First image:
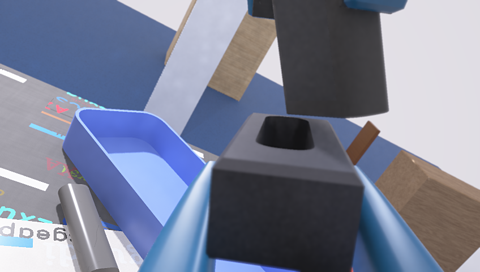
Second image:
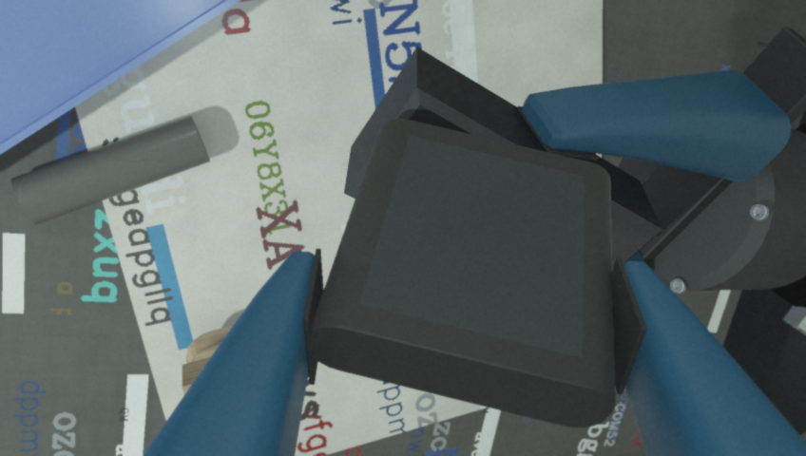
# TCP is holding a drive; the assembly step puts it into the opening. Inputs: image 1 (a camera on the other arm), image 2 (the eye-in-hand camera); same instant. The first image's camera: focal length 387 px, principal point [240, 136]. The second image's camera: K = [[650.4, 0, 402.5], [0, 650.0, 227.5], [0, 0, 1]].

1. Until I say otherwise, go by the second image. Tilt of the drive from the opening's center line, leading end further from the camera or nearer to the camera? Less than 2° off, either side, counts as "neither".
nearer
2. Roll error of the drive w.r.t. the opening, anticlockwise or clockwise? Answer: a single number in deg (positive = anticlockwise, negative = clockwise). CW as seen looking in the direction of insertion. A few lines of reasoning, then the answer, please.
Across its leading end, its midline runs from [377, 137] to [606, 191]
Matched to the opening, that would run from [391, 104] to [581, 219]
So it's rolled about 23° anticlockwise
Answer: 23
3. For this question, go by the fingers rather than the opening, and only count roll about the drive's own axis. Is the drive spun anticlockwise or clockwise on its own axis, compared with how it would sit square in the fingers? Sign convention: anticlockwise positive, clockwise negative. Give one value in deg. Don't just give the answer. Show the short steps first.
Across its leading end, its midline runs from [377, 137] to [606, 191]
Square in the fingers, that would run from [376, 147] to [610, 182]
So it's rolled about 6° clockwise
Answer: -6
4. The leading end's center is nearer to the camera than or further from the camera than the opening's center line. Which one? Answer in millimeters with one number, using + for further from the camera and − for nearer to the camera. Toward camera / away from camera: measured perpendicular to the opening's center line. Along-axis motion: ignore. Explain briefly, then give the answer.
The second image: leading end at [491, 164], opening at [483, 208]
The first image: leading end at [329, 112], opening at [286, 129]
Let g be the gap along the axis, d the offset away from the second image's camera, and s the offset to the right in the second image
s ≈ 3.2 mm
In the second image it looks -9.2 mm out along the axis: 0.6 g + 0.8 d - 0.01 s = -9.2
In the first image it looks 7.0 mm out along the axis: 0.98 g - 0.13 d - 0.14 s = 7.0
Solving: g = 5.5 mm, d = -15.6 mm
Answer: -15.6
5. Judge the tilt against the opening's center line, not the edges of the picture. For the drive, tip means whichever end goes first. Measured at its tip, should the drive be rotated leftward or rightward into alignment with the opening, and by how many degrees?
Leftward, 12°
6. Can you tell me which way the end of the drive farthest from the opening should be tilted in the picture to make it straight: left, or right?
Right
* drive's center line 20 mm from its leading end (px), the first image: [322, 51]
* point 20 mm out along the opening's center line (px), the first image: [293, 65]
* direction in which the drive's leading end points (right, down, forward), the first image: [0.14, 0.98, 0.12]
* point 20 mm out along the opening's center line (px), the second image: [490, 265]
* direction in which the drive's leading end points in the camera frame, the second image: [0.19, -0.73, 0.66]
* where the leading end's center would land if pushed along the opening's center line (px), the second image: [489, 151]
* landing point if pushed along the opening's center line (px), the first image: [327, 129]
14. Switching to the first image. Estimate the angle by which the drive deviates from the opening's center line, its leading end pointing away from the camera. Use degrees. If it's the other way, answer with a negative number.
-3
